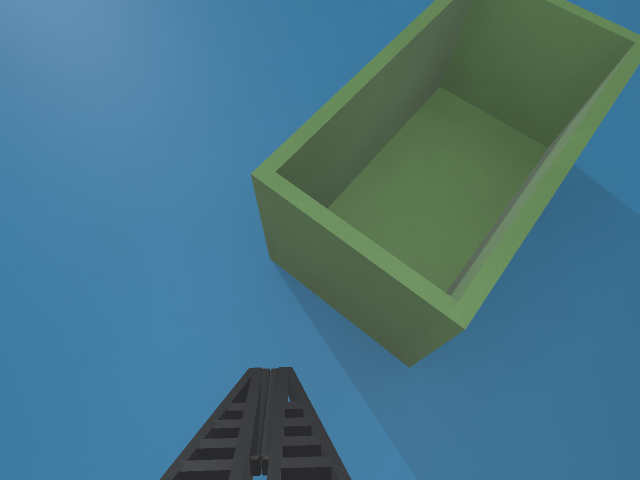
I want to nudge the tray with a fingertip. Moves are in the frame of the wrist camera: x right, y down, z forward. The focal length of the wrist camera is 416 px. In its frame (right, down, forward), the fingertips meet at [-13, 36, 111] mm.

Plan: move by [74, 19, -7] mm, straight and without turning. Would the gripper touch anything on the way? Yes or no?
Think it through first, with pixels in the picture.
Path of the gripper's tip: [271, 375] to [564, 461]
Height above the table: 15 mm to 15 mm
Nothing is in the way.
Answer: No
